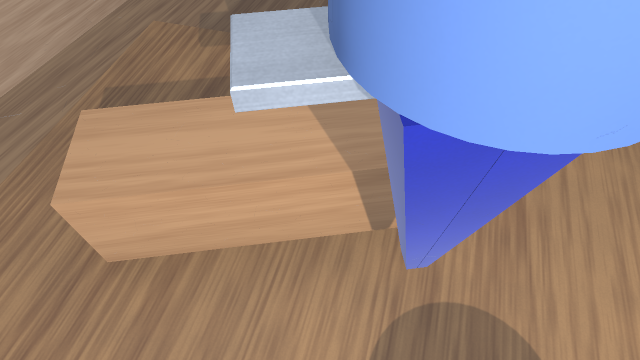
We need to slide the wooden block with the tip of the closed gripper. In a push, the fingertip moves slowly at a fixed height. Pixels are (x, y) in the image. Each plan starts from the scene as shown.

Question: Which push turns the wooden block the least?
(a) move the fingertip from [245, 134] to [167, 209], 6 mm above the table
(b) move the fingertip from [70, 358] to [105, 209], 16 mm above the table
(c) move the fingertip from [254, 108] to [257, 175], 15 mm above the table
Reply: (c)

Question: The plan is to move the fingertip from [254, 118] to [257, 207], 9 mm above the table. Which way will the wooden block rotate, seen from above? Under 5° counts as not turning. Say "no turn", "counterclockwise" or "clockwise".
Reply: no turn

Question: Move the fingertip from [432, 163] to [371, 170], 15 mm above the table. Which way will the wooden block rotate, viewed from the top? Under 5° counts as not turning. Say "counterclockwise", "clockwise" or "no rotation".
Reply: no rotation

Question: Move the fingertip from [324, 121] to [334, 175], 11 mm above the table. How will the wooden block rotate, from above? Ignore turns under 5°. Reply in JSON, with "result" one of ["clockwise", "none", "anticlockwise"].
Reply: {"result": "clockwise"}

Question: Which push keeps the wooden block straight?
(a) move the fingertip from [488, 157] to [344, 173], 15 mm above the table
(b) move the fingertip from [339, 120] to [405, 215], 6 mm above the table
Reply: (a)

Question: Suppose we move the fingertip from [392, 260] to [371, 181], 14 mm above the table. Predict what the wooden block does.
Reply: It slides, and turns counterclockwise by about 15° (seen from above).
